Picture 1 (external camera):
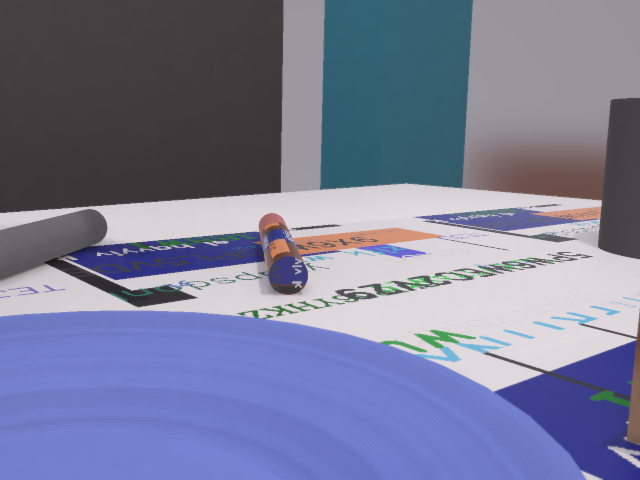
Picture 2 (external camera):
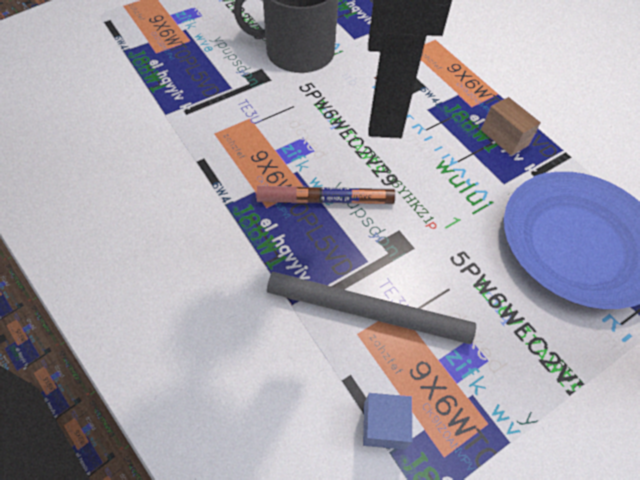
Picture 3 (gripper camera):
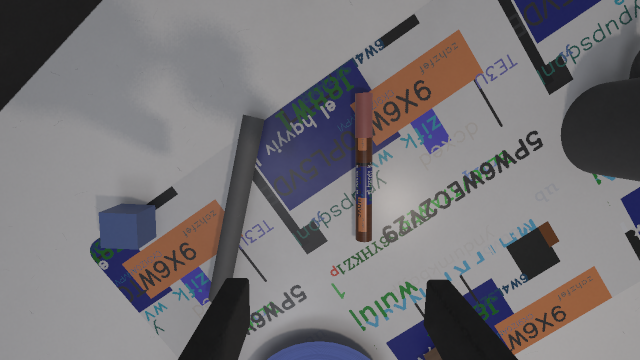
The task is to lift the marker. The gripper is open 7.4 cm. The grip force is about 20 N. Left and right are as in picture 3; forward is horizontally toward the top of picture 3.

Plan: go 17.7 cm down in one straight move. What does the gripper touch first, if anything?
The marker
